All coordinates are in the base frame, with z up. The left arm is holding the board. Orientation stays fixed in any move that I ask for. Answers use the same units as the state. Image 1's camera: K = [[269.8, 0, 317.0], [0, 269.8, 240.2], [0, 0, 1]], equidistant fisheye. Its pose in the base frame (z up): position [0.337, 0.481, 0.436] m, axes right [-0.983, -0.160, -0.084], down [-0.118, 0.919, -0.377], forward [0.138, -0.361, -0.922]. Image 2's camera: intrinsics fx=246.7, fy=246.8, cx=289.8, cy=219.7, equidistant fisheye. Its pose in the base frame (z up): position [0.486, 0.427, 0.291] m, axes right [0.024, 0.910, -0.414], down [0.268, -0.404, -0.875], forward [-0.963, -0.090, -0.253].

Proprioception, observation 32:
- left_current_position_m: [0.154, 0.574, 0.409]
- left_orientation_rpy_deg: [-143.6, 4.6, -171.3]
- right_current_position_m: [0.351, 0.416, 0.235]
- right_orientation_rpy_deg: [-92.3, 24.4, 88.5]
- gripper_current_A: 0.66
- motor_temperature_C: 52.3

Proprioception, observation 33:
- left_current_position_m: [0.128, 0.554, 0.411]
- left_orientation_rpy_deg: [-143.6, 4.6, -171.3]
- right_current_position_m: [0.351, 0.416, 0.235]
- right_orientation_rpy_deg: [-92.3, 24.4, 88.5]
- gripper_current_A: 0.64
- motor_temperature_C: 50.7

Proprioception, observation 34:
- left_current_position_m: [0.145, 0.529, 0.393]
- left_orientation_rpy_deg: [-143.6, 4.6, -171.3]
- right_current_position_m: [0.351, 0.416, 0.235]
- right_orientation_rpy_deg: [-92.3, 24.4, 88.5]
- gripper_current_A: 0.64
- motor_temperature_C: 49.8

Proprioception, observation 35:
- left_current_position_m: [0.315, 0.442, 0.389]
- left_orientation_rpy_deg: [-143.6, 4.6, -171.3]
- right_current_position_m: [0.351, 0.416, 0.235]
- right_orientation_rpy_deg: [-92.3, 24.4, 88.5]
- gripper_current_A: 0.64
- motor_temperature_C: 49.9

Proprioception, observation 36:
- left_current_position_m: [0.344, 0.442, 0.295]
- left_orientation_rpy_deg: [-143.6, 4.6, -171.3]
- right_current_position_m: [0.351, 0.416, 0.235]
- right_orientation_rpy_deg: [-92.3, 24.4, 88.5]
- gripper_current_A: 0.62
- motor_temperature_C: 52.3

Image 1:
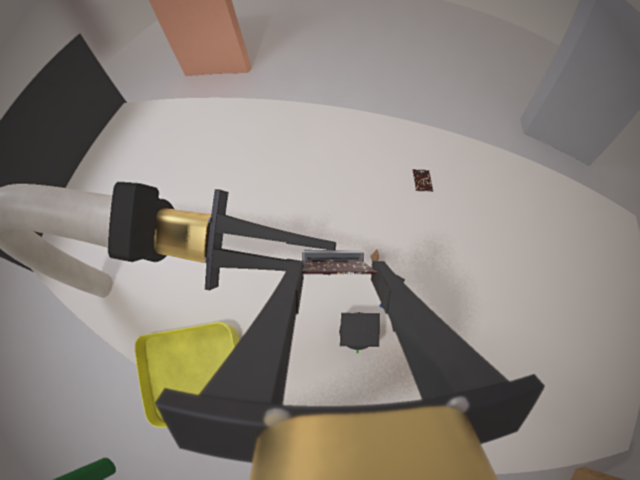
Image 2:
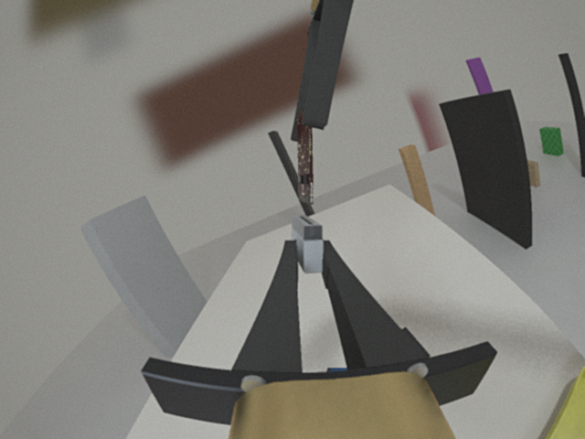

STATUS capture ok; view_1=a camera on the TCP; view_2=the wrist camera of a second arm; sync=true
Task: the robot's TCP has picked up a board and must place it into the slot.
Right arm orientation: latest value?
[-92.3, 24.4, 88.5]

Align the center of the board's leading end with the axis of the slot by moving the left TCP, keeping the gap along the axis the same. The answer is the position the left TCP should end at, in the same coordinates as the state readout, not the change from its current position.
[0.344, 0.442, 0.295]

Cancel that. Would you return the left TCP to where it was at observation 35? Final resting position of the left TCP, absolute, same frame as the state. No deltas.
[0.315, 0.442, 0.389]

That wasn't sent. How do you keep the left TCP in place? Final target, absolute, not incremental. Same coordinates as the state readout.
[0.344, 0.442, 0.295]
